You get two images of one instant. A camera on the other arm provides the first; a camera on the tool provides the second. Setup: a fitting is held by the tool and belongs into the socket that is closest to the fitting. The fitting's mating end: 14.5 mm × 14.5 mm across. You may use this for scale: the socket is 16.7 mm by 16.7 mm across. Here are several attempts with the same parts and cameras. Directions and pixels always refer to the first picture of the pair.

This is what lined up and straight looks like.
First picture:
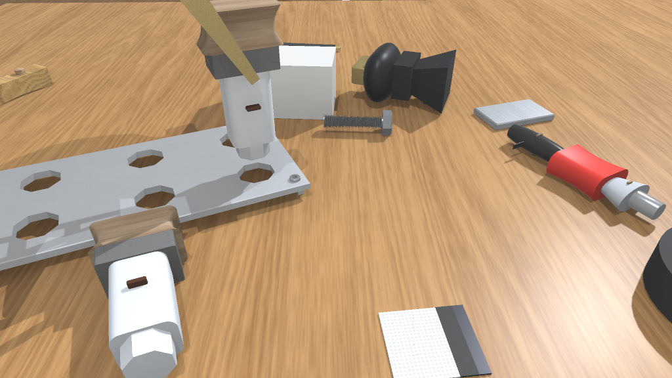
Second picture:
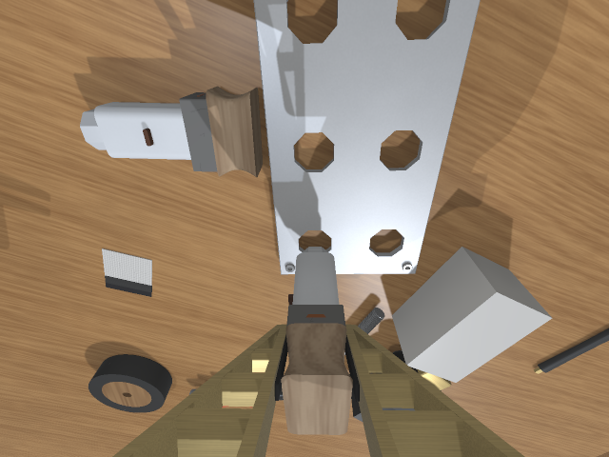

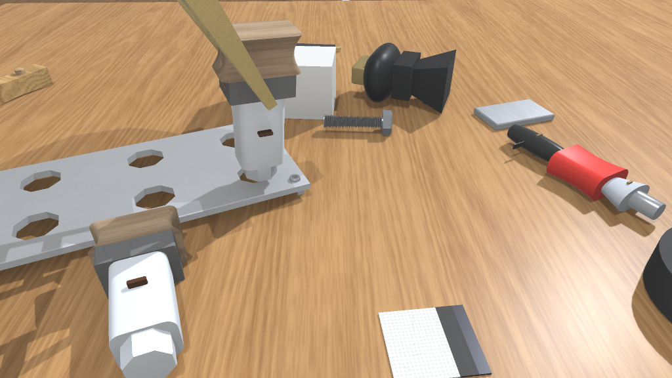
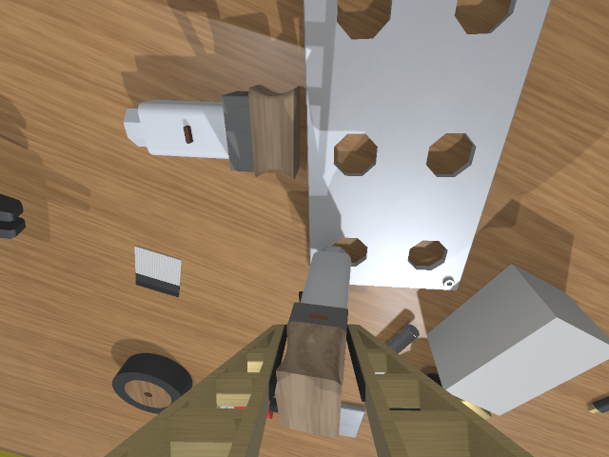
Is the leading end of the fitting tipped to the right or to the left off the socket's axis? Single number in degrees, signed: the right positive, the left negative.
-4
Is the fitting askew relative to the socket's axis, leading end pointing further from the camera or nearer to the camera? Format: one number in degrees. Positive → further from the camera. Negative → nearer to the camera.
4
